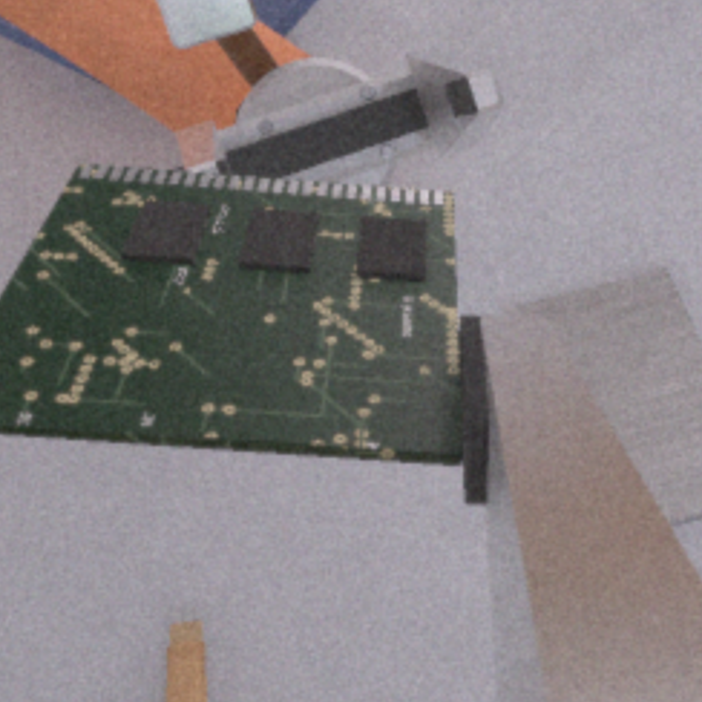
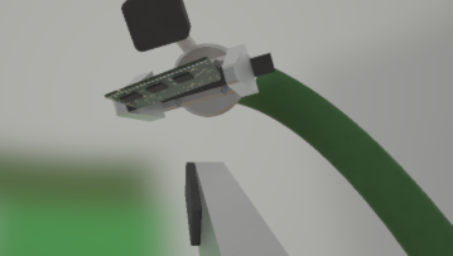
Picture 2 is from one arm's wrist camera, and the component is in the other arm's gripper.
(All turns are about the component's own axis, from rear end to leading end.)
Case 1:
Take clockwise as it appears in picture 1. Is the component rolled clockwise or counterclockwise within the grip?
Clockwise

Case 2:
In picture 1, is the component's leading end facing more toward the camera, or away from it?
Away

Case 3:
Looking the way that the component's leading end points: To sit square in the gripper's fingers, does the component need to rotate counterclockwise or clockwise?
Counterclockwise

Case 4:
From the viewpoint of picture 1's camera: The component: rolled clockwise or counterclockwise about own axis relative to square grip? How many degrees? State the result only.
4 deg clockwise
